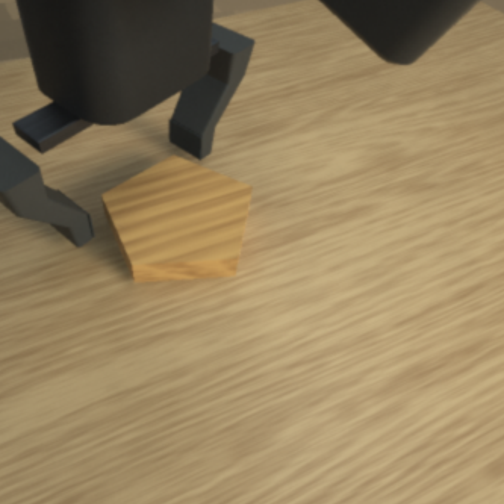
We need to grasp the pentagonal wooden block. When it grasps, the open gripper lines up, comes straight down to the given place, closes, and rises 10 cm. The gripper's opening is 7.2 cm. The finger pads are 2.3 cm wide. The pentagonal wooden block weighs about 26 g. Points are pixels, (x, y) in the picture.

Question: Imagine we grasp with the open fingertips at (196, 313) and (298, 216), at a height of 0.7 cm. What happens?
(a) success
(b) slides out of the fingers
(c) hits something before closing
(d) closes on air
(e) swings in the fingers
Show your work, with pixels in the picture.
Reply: Way in: clear.
The fingers overlap it by 0.6 cm from their tips.
They meet a corner or a slope.
That's too steep for friction to hold.
Answer: b
